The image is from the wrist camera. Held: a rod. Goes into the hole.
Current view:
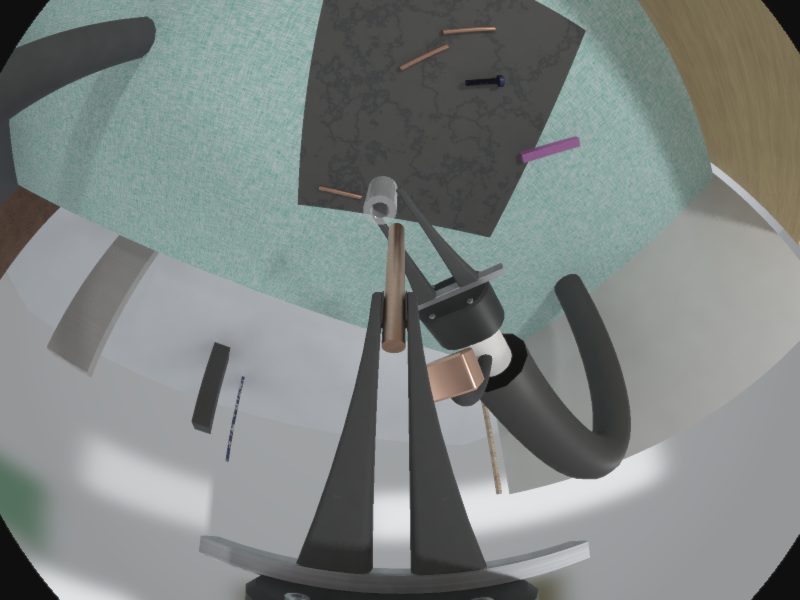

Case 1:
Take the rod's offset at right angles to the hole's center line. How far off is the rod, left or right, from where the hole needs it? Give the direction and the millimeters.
11 mm right
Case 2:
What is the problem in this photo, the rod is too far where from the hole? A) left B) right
B
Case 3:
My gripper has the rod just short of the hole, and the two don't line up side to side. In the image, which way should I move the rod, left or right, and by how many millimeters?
Left, 11 mm
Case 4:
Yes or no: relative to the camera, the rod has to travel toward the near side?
No
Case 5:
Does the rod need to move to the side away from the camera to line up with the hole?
Yes
